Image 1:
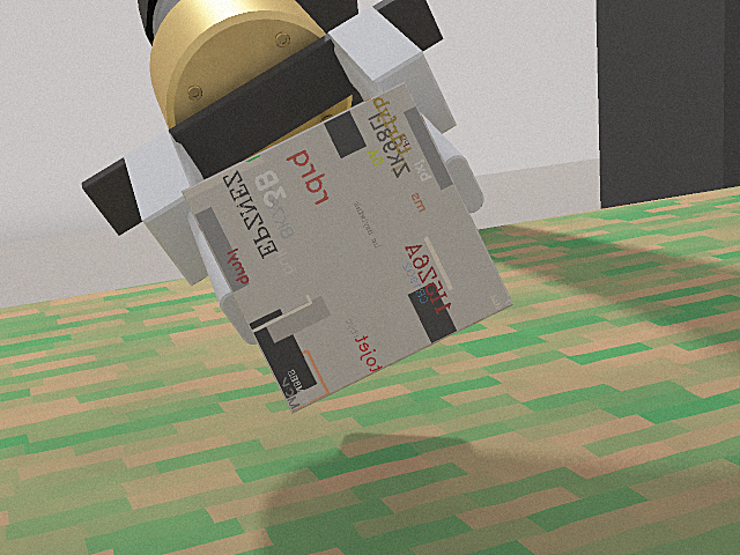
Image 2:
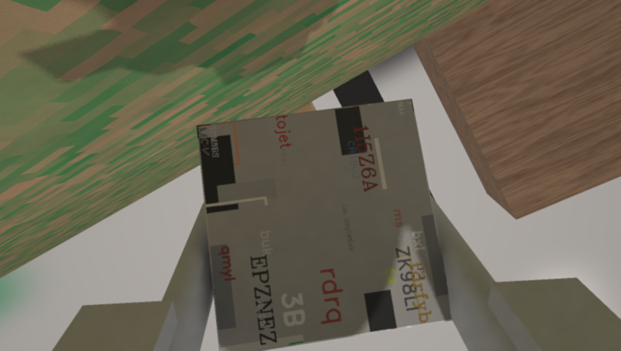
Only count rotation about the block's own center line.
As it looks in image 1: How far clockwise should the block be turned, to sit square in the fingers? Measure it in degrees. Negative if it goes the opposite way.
-5
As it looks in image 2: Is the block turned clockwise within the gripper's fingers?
No
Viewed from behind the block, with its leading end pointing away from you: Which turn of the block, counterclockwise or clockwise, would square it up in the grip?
Clockwise
